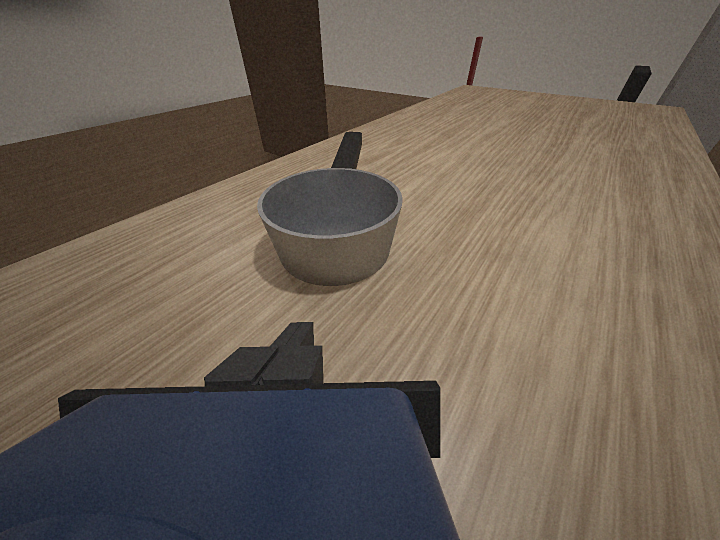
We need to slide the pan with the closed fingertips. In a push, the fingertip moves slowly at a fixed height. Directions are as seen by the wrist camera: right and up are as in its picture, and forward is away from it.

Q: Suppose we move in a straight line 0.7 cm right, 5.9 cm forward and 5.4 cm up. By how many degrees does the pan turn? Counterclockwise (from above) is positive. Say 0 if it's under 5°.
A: 0
